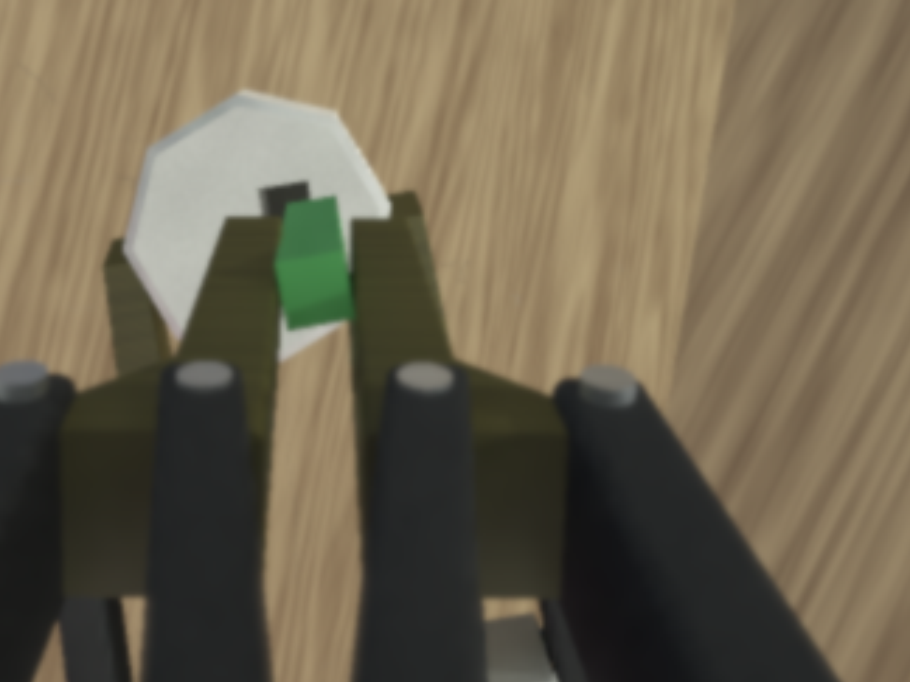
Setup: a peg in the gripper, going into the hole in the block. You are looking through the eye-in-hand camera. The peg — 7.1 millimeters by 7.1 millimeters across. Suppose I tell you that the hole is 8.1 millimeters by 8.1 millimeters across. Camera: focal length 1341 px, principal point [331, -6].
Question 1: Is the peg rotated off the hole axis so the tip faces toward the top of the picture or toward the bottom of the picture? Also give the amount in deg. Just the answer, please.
0.0°

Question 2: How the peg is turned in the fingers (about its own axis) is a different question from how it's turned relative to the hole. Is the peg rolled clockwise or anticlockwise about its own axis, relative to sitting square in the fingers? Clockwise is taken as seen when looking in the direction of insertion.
Anticlockwise

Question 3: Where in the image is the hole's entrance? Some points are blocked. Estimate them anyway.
[286, 209]

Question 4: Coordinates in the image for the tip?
[316, 223]

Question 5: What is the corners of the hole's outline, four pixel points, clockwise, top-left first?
[257, 188], [308, 180], [316, 231], [265, 239]

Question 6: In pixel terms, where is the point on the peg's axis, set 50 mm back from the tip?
[315, 284]

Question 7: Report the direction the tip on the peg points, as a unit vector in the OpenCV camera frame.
[-0.01, 0.04, 1.00]

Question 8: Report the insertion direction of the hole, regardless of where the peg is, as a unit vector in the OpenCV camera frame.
[-0.01, 0.04, 1.00]

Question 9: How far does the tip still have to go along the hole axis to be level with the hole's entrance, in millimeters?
Can't tell exactly when looking along the axis: about 15 to 37 mm. A side view would help.

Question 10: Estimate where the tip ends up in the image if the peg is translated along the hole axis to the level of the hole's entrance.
[316, 207]

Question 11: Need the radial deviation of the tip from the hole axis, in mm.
4.6 mm
